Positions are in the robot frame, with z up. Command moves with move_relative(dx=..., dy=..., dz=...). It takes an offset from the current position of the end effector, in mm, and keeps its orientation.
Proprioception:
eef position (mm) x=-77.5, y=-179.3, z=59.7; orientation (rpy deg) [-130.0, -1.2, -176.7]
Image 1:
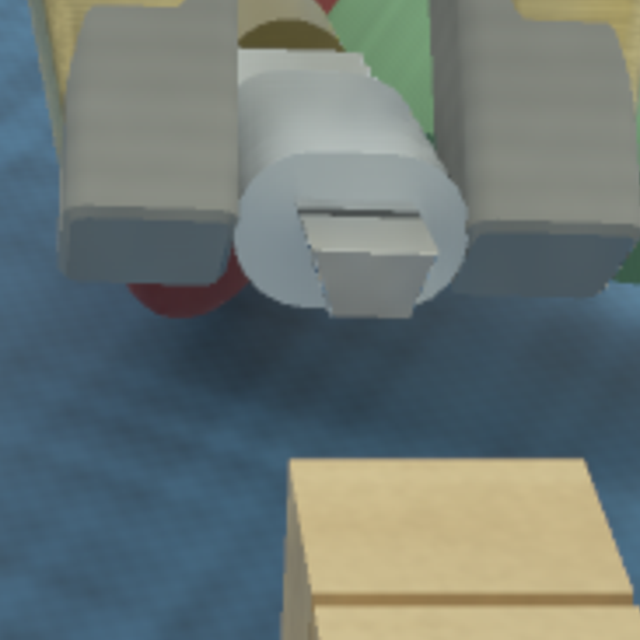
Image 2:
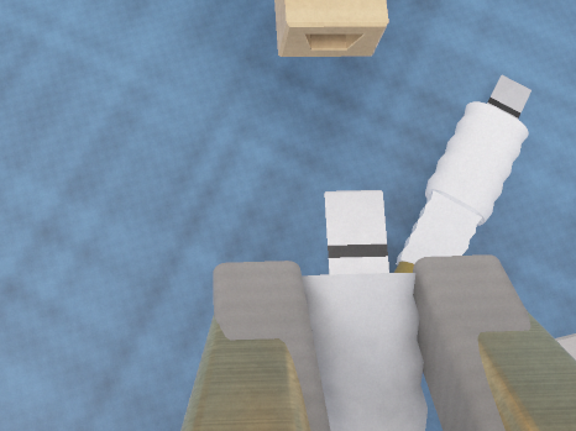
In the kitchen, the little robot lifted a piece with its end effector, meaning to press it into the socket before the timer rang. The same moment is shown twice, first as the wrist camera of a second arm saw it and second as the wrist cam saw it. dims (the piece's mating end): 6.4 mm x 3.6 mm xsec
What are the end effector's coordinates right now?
x=-77.5, y=-179.3, z=59.7
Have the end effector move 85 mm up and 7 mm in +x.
move_relative(dx=7.0, dy=0.0, dz=85.0)
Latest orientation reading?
[-130.0, -1.2, -176.7]
